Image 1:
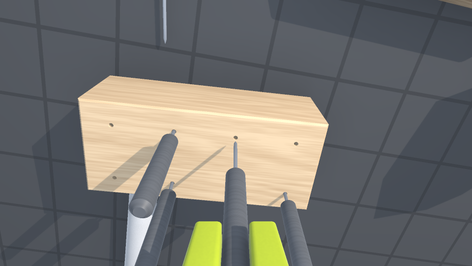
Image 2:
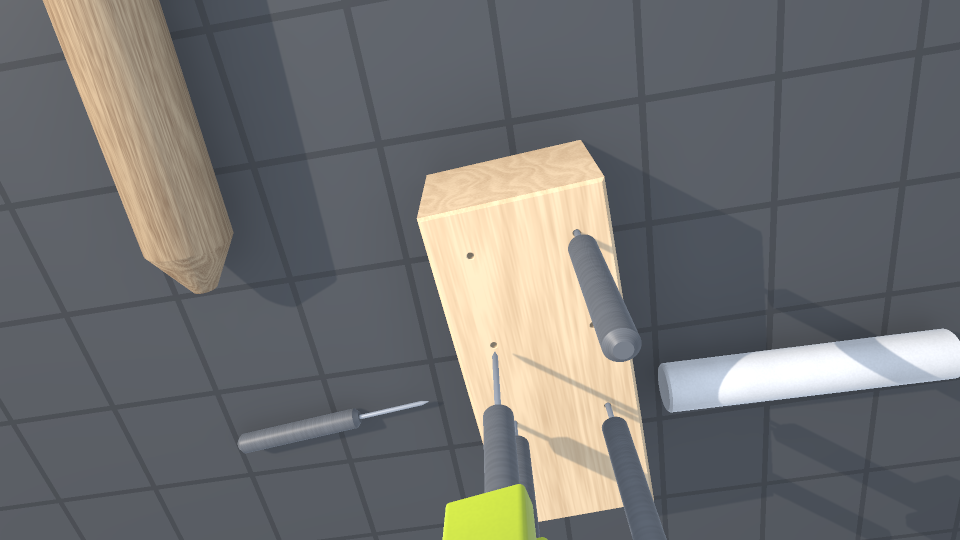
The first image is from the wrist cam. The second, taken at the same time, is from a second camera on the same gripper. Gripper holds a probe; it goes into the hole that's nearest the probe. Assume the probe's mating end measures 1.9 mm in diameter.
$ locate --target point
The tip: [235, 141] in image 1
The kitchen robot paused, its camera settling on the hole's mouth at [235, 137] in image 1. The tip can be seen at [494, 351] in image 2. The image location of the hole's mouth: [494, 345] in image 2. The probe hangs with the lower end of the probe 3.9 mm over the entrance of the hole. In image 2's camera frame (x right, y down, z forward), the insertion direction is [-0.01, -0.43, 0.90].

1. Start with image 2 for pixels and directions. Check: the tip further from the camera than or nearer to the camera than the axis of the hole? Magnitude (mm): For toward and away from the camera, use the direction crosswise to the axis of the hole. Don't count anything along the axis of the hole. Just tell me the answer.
0.0 mm
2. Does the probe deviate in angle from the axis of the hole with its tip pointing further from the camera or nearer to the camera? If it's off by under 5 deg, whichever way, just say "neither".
neither
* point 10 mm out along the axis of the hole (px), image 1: [235, 146]
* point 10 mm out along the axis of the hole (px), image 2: [494, 362]
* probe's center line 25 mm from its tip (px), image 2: [497, 399]
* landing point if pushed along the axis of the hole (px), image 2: [494, 345]
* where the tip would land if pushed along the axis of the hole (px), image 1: [235, 138]
